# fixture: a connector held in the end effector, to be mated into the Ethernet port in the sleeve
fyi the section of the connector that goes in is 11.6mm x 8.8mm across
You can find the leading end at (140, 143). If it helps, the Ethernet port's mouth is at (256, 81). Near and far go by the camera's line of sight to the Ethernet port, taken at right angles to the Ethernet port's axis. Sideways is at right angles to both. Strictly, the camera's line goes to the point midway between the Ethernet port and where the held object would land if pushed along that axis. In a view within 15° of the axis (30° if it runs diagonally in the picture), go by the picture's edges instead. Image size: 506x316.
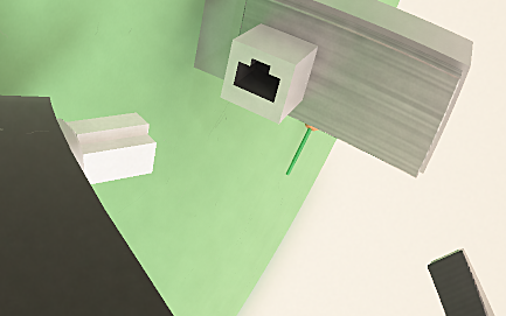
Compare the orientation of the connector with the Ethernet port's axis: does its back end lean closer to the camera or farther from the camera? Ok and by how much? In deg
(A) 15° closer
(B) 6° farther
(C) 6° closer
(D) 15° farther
D
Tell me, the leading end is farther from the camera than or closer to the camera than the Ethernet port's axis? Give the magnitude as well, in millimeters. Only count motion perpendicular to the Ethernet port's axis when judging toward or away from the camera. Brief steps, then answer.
Leading end at (140, 143), Ethernet port at (256, 81)
Gap along the axis ≈ 44.0 mm
Pushed straight in, it lands at (238, 74)
Its miss has a component of 10.4 px farther from the camera
Scale that way ≈ 3.3 px/mm
Offset = 10.4 / 3.3 = 3.2 mm
Answer: Farther, 3.2 mm
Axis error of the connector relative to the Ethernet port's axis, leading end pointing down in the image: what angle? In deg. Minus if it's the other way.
23
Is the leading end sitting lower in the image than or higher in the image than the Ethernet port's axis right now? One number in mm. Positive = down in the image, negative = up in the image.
-4.2
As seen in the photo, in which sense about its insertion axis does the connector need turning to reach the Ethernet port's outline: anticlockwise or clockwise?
clockwise
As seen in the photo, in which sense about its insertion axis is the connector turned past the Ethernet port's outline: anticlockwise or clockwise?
anticlockwise
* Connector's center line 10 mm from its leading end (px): (93, 150)
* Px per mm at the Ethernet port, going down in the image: 4.0
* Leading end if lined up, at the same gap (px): (162, 153)
